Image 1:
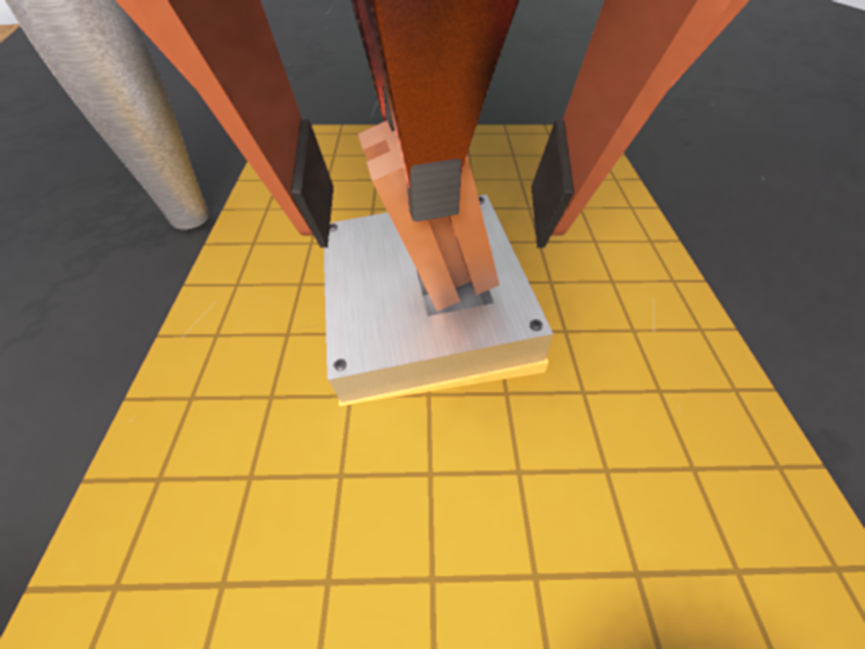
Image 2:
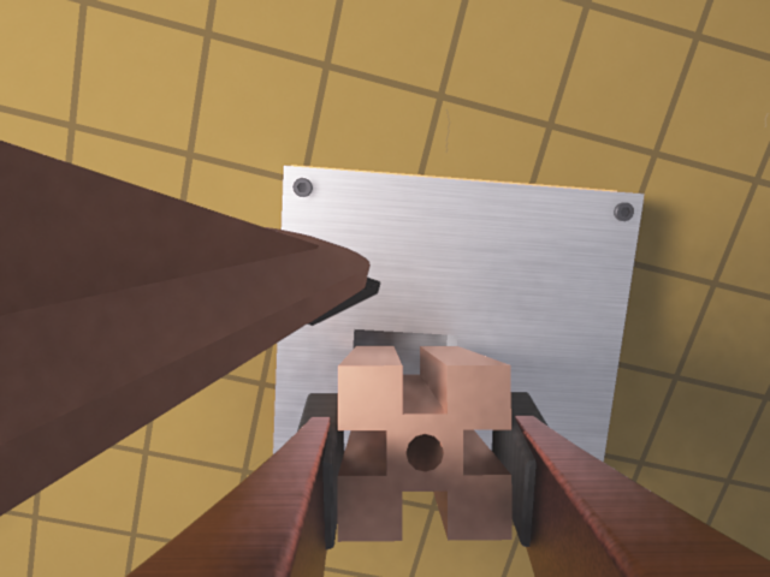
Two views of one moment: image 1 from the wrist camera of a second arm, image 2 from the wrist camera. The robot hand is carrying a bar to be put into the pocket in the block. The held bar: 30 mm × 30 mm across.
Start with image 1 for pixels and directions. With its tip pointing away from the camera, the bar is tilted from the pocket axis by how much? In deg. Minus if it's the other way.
4

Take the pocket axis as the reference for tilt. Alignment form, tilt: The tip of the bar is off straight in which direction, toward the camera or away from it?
The tip is off straight by 4° away from the camera.

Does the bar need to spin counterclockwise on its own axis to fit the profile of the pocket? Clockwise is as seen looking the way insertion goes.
No

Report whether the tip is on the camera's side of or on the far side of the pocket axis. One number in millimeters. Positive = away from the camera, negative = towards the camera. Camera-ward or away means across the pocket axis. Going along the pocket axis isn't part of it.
1.8

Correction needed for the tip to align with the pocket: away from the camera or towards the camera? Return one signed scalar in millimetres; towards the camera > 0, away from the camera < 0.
1.8

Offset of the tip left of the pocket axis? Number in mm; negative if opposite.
-2.5

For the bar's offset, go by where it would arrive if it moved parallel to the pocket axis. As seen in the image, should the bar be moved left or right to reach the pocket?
Left

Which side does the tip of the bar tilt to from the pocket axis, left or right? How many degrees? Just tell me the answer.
12° right

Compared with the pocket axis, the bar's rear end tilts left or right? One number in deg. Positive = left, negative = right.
12
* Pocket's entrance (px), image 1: (453,285)
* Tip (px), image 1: (458,275)
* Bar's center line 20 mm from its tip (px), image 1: (447,245)
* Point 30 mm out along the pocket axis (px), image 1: (451,235)
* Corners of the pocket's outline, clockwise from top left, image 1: (416,269), (477,257), (494,303), (427,316)
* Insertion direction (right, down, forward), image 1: [0.08, 0.61, 0.79]
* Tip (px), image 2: (406,396)
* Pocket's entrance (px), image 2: (402,381)
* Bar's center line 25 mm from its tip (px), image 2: (411,410)
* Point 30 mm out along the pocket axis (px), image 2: (408,421)
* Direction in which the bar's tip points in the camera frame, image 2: [-0.03, 0.04, 1.00]
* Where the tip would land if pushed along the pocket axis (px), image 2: (405,390)
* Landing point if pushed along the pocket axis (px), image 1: (458,282)
